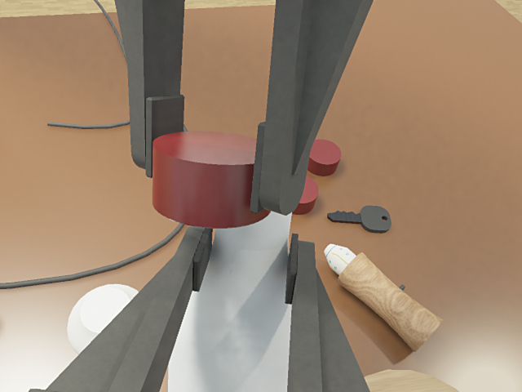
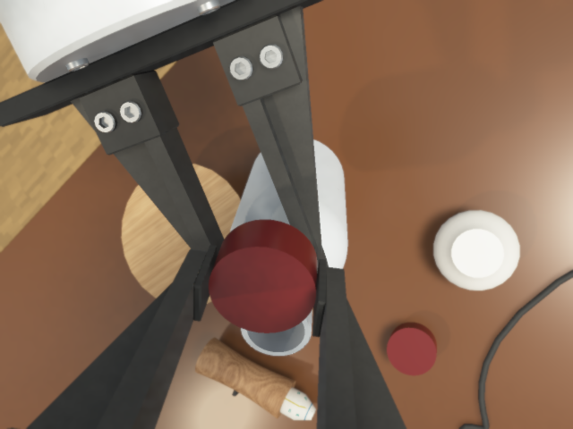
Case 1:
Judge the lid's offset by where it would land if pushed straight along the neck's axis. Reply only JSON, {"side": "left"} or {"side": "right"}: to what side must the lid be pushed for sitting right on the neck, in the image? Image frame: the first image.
{"side": "right"}
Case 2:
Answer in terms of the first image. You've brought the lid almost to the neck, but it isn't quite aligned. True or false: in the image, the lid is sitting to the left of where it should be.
True
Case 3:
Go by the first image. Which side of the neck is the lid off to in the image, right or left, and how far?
Left, 9.8 mm
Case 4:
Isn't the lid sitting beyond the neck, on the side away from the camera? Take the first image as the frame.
No
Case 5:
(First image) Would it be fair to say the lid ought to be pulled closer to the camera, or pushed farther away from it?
pushed
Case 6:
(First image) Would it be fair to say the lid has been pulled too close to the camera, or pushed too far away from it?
pulled
